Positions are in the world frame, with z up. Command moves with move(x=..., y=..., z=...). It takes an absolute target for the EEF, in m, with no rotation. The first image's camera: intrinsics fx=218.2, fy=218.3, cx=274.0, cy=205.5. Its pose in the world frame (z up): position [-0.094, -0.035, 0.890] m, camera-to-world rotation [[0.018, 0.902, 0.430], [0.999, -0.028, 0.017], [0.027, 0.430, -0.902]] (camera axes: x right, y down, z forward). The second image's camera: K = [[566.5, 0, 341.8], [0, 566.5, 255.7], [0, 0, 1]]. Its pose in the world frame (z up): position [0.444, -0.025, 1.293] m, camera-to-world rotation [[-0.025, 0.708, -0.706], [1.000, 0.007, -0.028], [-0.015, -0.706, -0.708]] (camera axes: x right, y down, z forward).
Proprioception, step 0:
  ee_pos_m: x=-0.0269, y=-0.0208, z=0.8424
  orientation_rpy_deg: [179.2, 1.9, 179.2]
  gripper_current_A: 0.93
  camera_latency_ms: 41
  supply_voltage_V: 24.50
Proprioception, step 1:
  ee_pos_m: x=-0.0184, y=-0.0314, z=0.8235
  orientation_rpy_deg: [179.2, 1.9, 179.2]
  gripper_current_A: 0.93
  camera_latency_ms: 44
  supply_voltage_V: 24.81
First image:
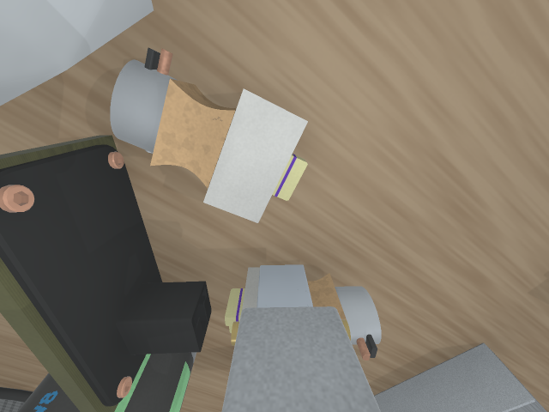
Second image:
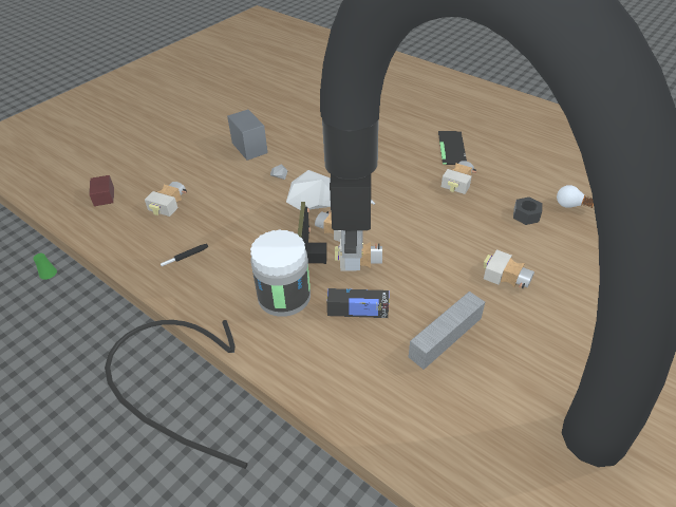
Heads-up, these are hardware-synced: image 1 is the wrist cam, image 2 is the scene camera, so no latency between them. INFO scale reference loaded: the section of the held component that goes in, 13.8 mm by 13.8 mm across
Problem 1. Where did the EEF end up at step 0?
x=-0.0269, y=-0.0208, z=0.8424
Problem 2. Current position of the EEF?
x=-0.0184, y=-0.0314, z=0.8235
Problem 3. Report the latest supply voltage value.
24.81 V
